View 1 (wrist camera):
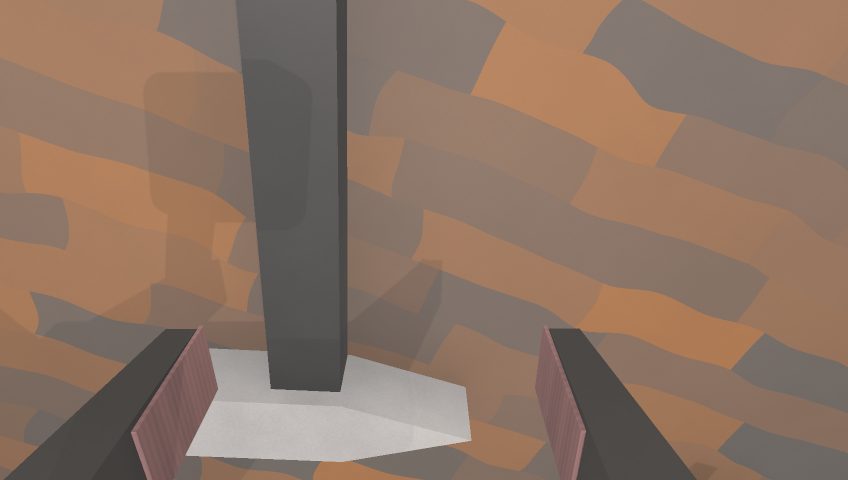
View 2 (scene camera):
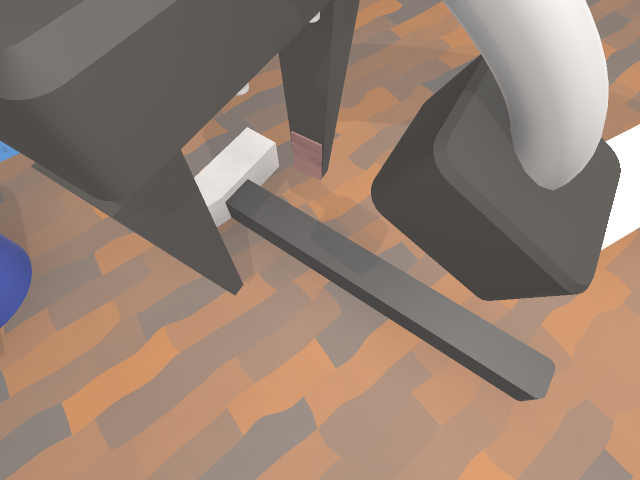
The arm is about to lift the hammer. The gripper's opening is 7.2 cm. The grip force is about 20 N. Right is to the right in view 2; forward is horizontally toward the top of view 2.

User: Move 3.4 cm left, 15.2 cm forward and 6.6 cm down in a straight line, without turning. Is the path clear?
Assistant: No.
